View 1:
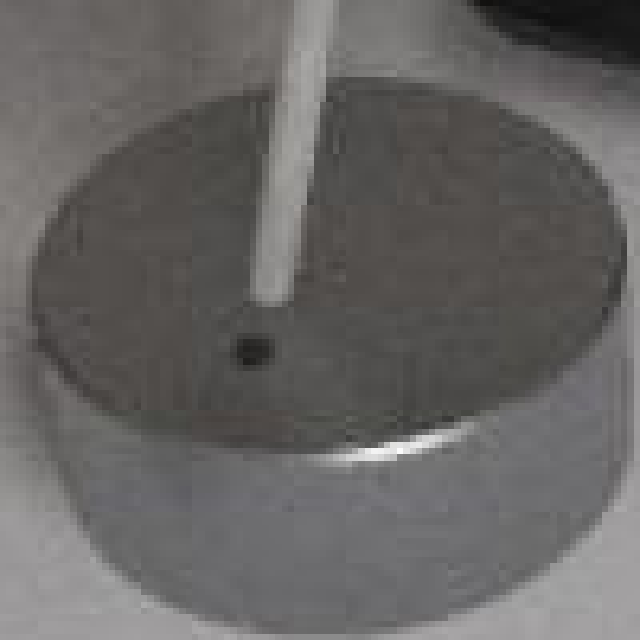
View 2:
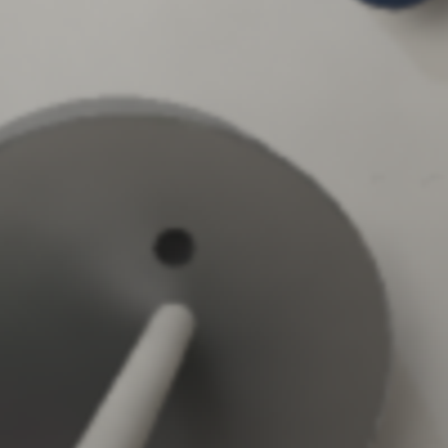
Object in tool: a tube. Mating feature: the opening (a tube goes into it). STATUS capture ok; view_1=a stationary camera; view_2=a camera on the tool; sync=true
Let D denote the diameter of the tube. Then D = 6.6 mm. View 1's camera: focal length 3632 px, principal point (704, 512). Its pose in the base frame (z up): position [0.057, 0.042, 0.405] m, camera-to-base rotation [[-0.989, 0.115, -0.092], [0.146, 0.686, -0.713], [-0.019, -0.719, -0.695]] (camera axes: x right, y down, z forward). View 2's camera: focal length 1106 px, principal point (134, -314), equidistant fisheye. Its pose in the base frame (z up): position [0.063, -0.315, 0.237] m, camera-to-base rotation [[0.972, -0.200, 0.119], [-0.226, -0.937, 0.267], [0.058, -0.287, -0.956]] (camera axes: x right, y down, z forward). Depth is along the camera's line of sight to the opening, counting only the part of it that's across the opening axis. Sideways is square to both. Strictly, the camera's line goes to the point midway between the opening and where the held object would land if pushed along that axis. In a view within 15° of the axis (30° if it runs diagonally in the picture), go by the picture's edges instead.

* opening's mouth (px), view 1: (254, 350)
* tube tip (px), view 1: (269, 288)
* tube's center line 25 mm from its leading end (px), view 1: (289, 160)
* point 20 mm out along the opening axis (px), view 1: (239, 244)
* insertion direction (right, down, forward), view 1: [0.02, 0.72, 0.69]
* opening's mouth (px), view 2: (174, 247)
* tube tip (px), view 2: (173, 322)
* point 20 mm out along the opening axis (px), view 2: (187, 276)
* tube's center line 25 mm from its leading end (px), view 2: (151, 368)
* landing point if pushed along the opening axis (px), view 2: (173, 321)
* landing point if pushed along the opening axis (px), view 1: (270, 293)
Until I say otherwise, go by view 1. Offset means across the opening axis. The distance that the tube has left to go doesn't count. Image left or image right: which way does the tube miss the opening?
Image right
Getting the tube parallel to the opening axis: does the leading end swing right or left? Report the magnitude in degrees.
12 deg right
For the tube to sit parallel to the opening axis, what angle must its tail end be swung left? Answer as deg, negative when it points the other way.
12
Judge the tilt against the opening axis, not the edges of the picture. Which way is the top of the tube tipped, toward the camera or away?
toward
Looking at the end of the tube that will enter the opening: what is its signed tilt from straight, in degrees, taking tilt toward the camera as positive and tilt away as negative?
-4°
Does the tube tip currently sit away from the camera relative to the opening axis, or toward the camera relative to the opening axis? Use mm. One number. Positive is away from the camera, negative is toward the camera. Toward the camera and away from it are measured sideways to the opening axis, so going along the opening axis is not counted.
12.3
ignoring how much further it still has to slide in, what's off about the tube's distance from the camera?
it's too far
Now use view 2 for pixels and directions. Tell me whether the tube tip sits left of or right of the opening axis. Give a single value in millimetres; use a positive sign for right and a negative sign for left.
-4.6
